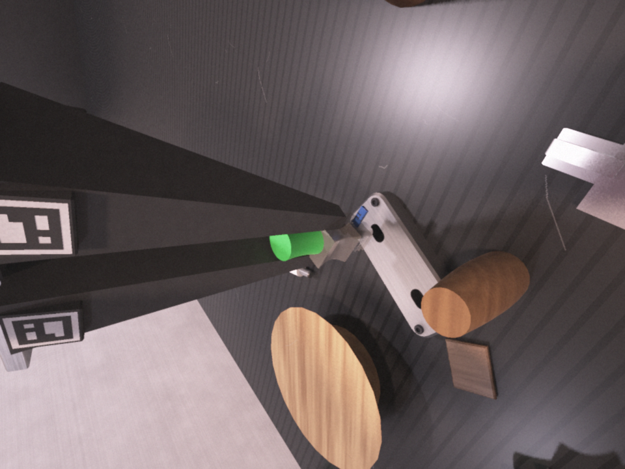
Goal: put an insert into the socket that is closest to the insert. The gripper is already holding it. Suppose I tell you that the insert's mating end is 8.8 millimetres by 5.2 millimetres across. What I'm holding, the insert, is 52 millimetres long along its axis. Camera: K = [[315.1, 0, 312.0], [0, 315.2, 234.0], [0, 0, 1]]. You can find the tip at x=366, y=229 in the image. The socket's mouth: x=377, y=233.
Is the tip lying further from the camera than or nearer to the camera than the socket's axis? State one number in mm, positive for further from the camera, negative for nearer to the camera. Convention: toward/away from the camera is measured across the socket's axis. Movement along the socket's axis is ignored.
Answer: -2.2
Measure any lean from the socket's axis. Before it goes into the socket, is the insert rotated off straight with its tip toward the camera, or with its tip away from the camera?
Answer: It's rotated with its tip away from the camera.
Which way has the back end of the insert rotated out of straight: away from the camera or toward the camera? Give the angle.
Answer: Toward the camera, 2.1°
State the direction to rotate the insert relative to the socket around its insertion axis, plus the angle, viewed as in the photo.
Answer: clockwise, 13.3°
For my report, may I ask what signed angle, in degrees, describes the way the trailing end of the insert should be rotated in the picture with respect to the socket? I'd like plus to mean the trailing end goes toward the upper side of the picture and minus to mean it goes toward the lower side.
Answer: -3.0°
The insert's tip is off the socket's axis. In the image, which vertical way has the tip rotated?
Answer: Down
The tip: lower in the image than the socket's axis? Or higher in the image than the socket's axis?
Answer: higher
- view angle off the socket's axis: 40.0 degrees
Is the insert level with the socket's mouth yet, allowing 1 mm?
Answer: no
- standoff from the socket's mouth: 9.5 mm
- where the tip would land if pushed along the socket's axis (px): x=378, y=226
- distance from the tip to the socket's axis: 4.0 mm
